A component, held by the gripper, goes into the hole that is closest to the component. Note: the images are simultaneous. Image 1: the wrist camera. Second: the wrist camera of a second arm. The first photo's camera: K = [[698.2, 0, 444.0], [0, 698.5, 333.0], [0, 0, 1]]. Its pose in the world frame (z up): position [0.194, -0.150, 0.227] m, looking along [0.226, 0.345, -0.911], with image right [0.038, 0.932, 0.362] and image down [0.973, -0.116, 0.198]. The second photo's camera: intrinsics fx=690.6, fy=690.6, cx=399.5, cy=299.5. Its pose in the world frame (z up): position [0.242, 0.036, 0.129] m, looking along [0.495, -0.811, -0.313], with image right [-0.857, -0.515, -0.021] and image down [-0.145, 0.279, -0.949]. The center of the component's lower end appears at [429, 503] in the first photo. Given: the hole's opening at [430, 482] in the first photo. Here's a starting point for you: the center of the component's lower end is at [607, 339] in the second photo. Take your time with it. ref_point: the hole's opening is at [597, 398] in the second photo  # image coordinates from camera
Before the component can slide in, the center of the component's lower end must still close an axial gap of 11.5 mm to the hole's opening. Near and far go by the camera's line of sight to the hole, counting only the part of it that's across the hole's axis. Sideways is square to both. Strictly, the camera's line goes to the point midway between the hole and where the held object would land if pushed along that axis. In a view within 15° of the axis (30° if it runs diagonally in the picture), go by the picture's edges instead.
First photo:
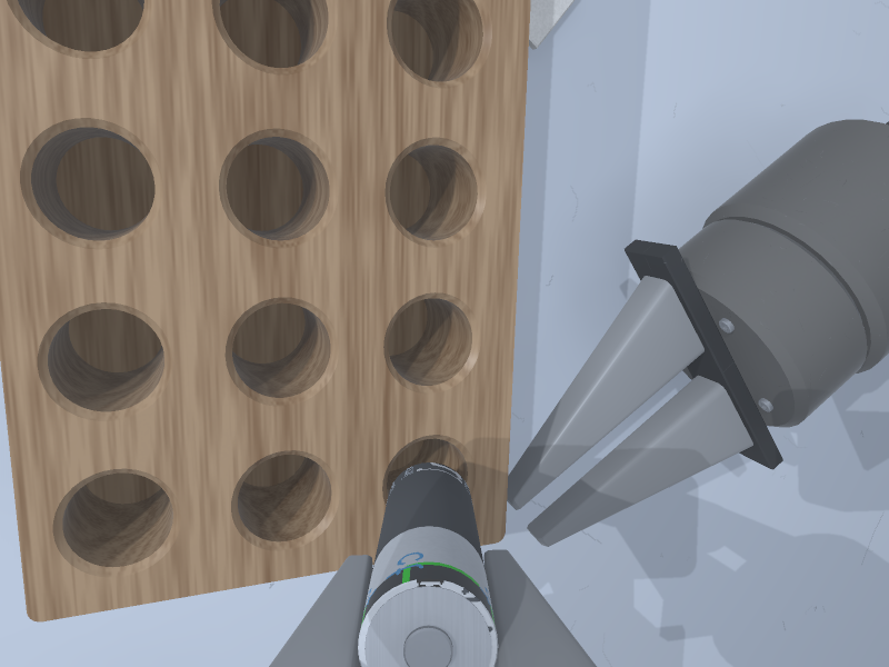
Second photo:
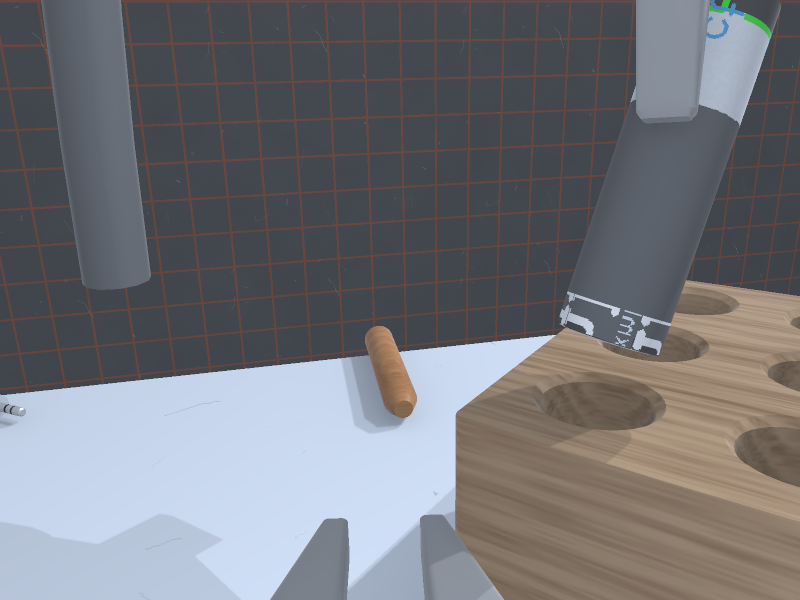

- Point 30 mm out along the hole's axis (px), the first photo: [475, 533]
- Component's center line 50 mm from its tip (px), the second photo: [688, 99]
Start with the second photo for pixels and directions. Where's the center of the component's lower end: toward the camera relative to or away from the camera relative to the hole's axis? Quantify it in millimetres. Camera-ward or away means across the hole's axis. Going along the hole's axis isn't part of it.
Away, 4.2 mm
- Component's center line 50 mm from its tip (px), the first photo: [428, 590]
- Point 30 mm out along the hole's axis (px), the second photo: [608, 256]
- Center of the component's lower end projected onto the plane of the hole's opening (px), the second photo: [603, 390]
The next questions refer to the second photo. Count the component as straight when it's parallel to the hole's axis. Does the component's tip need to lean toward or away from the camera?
It needs to lean away from the camera.
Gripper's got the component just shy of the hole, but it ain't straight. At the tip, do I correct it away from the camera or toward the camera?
Away
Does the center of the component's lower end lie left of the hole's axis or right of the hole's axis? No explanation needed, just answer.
Right
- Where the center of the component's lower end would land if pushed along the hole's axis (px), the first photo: [414, 485]
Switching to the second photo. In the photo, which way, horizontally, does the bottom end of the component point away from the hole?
Left
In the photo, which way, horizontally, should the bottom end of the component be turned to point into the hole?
Right
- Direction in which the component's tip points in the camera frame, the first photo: [-0.02, -0.07, 1.00]
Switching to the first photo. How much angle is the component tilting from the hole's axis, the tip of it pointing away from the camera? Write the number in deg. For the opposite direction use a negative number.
19
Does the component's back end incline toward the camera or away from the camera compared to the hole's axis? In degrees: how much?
Toward, 19°
